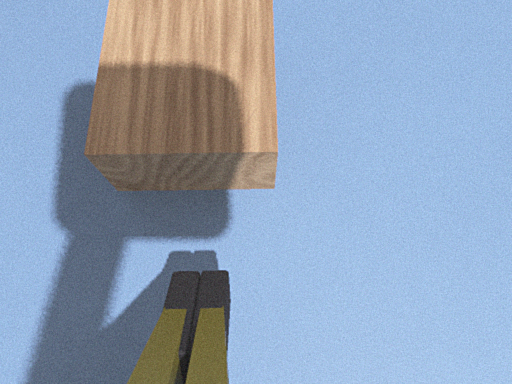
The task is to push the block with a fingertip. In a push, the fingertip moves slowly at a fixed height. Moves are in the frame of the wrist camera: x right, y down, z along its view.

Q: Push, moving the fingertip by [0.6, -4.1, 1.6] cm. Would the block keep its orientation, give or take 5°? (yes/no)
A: no

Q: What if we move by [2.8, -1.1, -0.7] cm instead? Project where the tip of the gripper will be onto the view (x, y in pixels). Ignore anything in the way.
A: [334, 241]

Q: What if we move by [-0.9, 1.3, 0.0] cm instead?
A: [160, 342]

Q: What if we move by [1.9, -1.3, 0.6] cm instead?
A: [283, 226]

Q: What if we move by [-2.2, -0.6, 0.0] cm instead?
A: [104, 257]

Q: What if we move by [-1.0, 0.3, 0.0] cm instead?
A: [156, 300]
